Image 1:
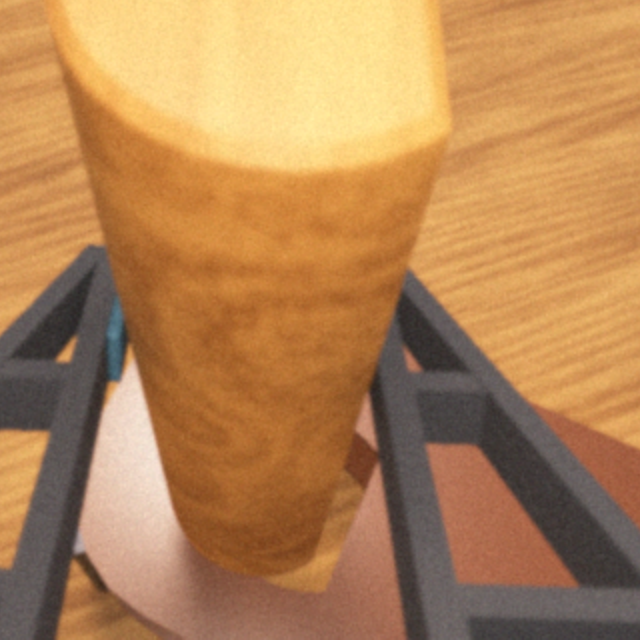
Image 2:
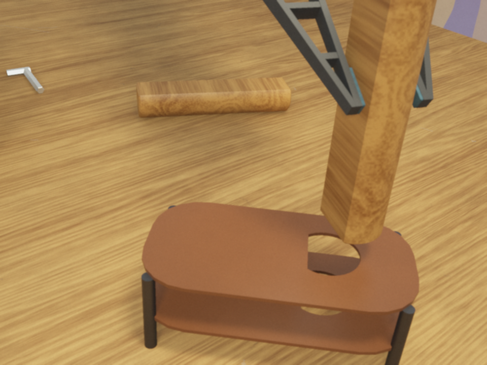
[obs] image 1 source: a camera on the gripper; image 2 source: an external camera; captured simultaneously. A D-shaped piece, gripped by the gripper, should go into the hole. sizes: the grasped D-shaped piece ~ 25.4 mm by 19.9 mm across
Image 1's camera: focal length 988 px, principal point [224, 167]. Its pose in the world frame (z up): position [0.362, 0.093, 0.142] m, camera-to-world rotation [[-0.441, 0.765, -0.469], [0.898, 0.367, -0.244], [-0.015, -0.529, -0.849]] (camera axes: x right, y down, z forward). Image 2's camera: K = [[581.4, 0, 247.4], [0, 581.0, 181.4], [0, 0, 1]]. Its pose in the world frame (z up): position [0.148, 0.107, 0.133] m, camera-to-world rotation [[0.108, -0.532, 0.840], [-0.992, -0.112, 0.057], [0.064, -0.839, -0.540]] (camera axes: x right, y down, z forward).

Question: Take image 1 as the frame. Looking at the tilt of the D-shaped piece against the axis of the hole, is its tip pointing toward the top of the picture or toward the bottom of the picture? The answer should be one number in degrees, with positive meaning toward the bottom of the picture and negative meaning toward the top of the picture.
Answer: 0
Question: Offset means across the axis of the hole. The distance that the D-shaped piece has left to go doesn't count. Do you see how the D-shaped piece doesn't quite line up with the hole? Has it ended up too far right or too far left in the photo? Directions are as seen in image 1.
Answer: It's ended up too far left.
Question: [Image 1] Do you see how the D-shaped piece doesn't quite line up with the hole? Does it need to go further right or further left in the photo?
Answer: It needs to go further right.
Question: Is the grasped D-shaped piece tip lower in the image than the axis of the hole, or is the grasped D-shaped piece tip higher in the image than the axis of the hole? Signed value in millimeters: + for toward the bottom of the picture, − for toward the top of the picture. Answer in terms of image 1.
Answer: 0.3
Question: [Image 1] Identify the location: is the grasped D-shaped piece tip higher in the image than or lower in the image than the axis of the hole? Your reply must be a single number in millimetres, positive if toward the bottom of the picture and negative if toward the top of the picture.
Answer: 0.3
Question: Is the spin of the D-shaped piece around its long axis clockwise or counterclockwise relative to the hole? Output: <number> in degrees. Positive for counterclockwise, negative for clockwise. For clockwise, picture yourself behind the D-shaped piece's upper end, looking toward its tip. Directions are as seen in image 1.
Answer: 24
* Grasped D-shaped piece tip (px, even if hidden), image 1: [259, 480]
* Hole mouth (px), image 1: [307, 498]
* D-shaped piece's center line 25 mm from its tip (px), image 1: [263, 424]
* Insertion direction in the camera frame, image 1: [0.01, 0.53, 0.85]
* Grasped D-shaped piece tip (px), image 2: [348, 224]
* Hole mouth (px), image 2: [327, 253]
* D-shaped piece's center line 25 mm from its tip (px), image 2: [359, 168]
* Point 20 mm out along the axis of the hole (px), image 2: [334, 211]
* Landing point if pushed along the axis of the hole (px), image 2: [343, 249]
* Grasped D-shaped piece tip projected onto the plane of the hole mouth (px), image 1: [258, 501]
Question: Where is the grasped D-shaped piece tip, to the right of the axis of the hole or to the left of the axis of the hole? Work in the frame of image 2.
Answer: Right
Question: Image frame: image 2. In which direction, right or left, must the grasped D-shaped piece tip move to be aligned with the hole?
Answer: Left
